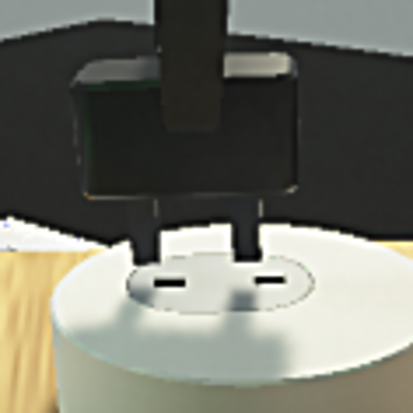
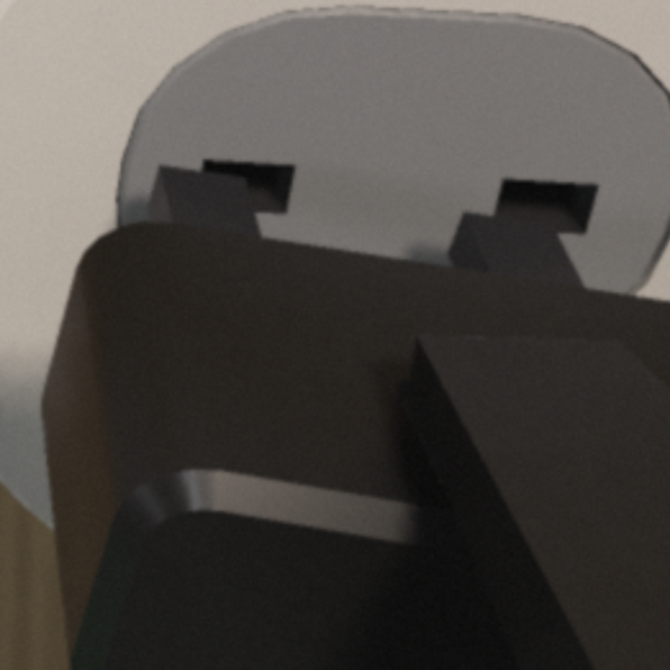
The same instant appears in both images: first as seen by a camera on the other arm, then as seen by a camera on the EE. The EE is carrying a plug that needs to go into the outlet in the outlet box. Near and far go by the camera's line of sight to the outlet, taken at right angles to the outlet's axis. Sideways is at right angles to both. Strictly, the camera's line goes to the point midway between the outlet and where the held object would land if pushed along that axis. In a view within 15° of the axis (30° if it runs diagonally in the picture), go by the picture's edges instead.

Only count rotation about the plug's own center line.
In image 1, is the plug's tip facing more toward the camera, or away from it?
away
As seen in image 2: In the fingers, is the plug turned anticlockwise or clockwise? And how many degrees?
7.6° clockwise
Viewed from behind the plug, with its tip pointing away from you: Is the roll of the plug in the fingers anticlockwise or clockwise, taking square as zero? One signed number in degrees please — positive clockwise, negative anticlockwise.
7.6
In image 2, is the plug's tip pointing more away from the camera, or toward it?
away
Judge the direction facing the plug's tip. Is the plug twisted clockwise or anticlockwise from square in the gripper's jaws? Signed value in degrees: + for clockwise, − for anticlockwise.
-7.6
